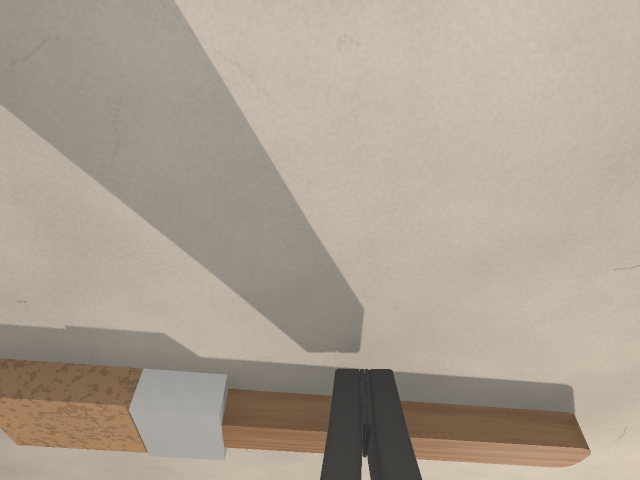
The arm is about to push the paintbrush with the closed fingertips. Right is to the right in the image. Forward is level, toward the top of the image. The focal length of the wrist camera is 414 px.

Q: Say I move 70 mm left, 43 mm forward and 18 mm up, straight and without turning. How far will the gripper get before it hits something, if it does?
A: All the way
